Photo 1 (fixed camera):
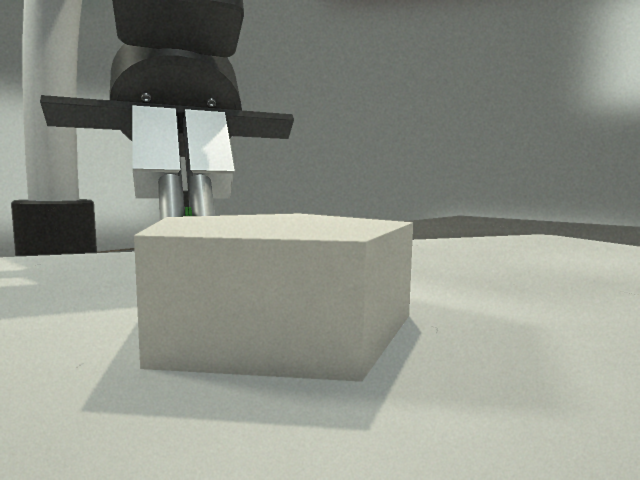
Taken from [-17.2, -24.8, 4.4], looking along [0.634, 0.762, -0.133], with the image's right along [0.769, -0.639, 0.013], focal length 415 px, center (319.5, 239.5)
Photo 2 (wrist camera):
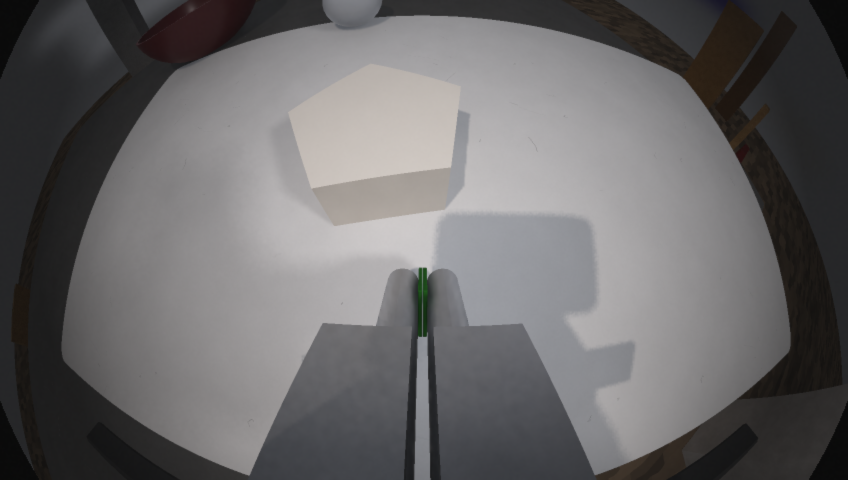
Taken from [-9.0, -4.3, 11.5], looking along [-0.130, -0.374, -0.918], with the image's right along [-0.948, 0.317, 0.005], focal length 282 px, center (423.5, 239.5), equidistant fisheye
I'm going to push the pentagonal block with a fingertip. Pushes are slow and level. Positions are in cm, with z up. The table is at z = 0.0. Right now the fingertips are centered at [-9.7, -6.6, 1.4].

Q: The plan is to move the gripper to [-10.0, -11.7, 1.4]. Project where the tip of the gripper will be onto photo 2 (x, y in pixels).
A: [391, 178]

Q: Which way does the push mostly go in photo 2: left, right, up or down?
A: up

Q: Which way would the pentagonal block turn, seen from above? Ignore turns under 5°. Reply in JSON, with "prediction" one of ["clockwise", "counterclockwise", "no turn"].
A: {"prediction": "no turn"}
